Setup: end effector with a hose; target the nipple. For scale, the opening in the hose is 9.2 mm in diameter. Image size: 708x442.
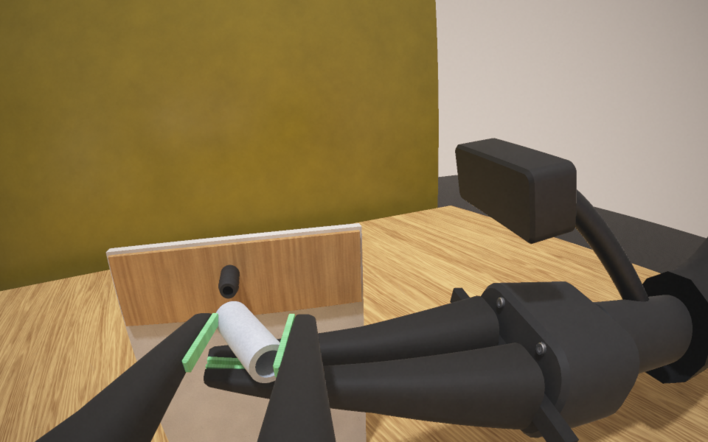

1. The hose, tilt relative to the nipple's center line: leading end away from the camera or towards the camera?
away

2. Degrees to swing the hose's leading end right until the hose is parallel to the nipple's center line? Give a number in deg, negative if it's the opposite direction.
+21.8

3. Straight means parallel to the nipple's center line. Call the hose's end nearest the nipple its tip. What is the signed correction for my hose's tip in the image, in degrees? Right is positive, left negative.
21.8°

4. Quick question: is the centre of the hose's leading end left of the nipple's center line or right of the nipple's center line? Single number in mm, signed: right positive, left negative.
+2

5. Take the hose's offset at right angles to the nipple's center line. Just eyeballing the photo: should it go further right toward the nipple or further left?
It should go further left.

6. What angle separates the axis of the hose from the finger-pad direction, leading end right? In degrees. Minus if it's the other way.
-36.5

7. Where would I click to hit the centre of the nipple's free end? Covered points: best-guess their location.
[227, 291]

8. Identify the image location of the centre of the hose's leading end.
[231, 318]

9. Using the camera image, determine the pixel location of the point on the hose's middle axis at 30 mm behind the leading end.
[267, 361]

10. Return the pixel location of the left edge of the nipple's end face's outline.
[219, 290]

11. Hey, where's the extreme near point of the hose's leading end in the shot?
[232, 300]

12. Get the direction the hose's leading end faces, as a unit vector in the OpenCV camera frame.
[-0.59, -0.24, 0.77]

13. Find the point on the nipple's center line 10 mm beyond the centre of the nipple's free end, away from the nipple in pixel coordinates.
[226, 302]

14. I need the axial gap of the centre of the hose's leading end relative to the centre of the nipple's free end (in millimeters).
24 mm

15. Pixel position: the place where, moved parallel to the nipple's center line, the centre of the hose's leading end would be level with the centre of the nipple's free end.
[234, 289]
